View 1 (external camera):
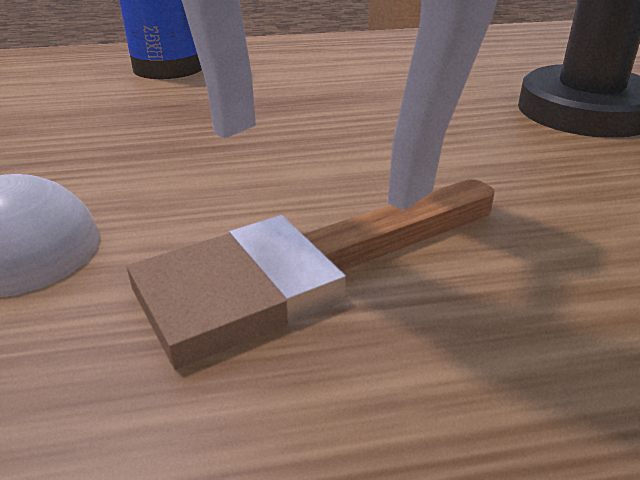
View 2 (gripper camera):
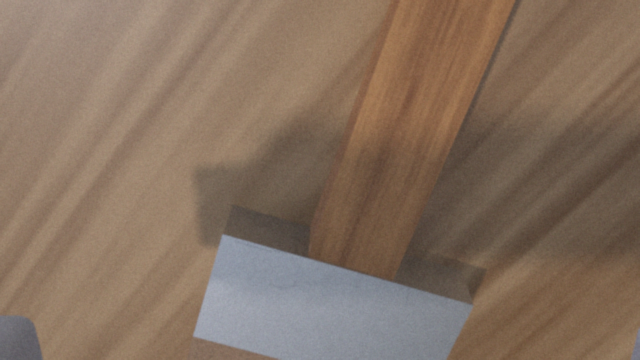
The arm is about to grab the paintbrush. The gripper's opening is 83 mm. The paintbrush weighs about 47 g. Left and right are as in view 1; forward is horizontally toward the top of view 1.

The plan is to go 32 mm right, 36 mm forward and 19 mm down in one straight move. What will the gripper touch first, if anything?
Nothing
